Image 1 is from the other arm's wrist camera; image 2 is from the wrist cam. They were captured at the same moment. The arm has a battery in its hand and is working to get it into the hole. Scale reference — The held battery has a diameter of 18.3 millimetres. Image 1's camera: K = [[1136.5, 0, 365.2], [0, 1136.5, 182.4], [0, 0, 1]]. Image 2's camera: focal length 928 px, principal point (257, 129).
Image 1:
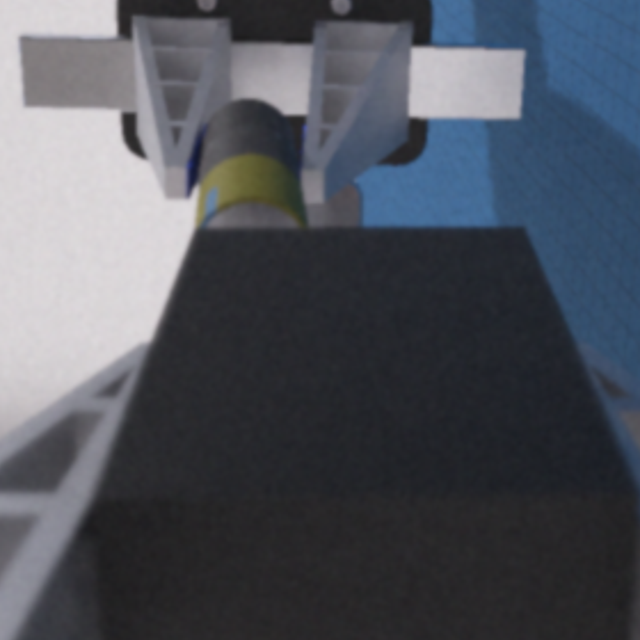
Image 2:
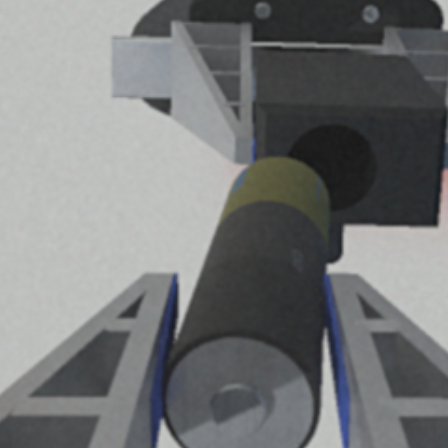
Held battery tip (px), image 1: (252, 254)
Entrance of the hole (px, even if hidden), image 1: (327, 321)
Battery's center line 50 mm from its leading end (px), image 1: (249, 161)
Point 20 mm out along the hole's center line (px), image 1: (329, 263)
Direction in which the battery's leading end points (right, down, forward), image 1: [0.11, 0.30, -0.95]
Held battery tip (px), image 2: (278, 205)
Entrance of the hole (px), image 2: (331, 168)
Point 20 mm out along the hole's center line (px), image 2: (339, 201)
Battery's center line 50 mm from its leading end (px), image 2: (252, 340)
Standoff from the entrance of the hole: 28.4 mm
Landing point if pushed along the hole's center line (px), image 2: (275, 158)
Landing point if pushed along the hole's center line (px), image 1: (234, 335)

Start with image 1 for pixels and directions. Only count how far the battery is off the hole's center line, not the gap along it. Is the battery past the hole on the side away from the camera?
Yes

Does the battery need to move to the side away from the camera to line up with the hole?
No

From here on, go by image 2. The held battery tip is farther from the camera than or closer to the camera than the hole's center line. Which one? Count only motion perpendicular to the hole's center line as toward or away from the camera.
Closer

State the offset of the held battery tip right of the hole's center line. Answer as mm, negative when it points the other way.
-11.2

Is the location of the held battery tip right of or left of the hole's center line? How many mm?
Left, 11.2 mm
